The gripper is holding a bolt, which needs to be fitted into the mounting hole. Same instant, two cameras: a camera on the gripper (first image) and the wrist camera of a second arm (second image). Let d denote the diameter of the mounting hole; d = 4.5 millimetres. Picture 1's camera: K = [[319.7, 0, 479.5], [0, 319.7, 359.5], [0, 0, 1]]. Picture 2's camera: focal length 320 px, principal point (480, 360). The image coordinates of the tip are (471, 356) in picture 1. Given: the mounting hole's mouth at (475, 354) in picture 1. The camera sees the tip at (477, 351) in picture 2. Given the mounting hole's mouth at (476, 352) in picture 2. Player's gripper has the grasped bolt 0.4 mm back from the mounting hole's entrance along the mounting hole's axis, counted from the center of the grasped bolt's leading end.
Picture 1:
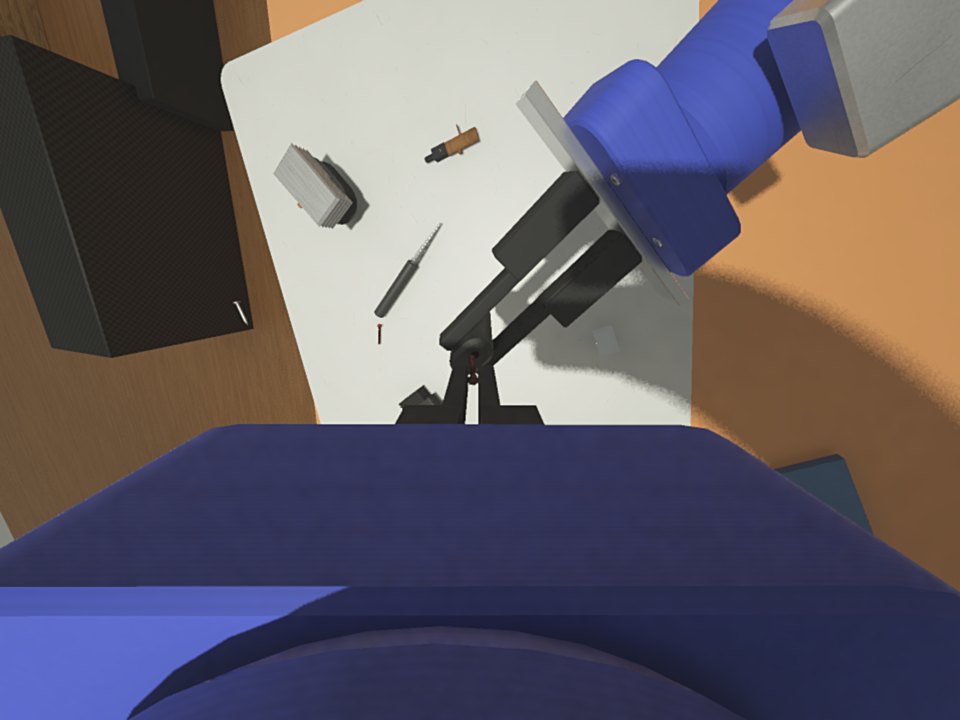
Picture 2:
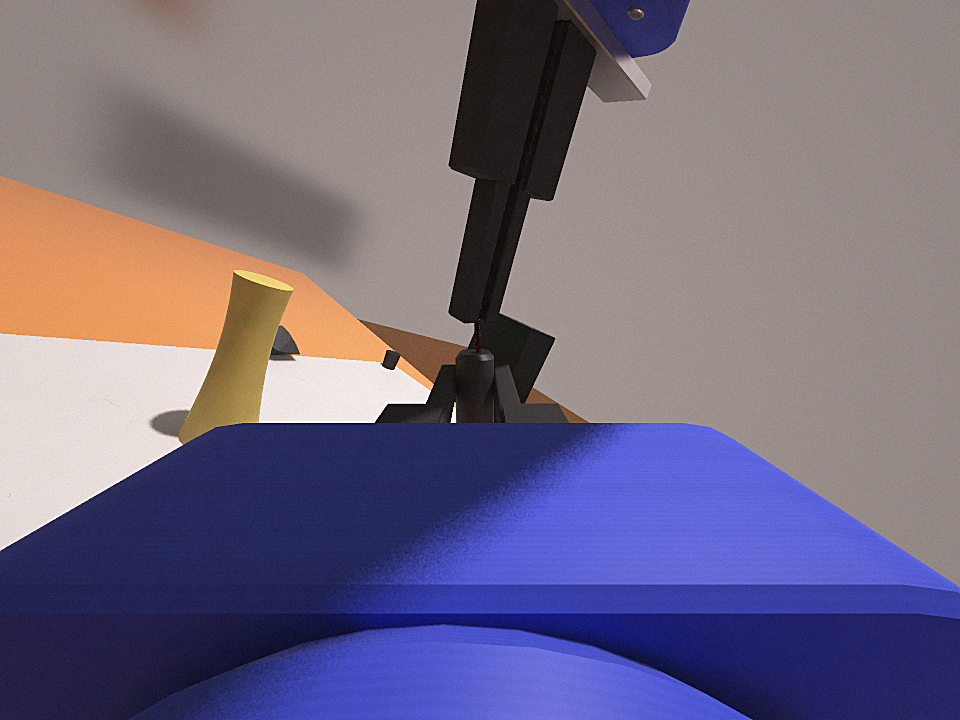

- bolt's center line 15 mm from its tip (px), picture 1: (472, 373)
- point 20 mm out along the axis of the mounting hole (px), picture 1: (474, 377)
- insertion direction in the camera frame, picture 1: [0.00, -0.57, 0.82]
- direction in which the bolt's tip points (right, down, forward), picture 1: [-0.06, -0.57, 0.82]
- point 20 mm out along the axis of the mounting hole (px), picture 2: (476, 307)
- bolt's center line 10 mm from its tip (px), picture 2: (477, 329)
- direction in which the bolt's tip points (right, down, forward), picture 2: [0.04, 0.98, 0.19]
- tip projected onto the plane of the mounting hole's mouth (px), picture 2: (477, 352)
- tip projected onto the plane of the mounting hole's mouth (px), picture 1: (471, 356)

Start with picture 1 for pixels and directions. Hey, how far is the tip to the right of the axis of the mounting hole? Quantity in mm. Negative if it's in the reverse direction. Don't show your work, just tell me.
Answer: -1.9

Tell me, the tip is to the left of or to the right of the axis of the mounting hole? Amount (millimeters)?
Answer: 1.9 mm left

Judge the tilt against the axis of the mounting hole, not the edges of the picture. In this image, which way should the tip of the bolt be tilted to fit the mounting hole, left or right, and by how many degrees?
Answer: Right, 3 degrees

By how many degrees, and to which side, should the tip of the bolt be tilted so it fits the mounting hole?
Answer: 3° to the right

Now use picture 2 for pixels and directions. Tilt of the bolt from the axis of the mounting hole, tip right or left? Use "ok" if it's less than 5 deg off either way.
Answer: ok

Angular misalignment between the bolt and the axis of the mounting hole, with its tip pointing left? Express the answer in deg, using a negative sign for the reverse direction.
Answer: -2
